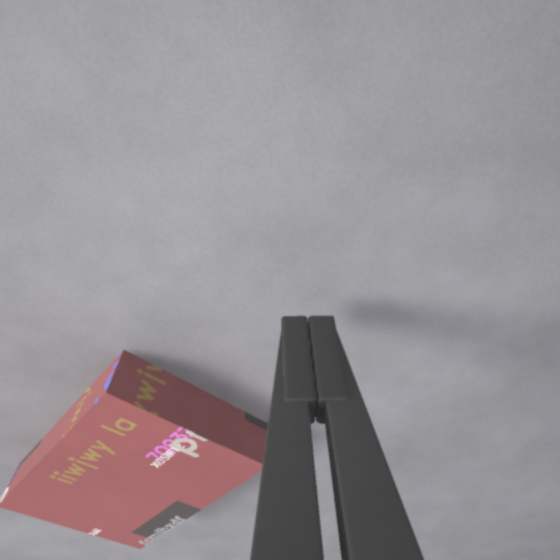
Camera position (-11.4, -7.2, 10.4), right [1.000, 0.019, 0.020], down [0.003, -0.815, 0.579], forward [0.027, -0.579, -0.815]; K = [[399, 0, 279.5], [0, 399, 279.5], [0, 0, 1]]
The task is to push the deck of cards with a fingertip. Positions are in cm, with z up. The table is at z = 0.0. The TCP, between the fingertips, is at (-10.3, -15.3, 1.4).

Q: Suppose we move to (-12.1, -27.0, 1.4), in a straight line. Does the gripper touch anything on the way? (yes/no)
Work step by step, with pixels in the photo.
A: Path of the gripper's tip: (307, 327) to (254, 512)
Height above the table: 1.4 cm to 1.4 cm
After 6.0 cm, a finger hits the deck of cards at (254, 461).
Answer: yes
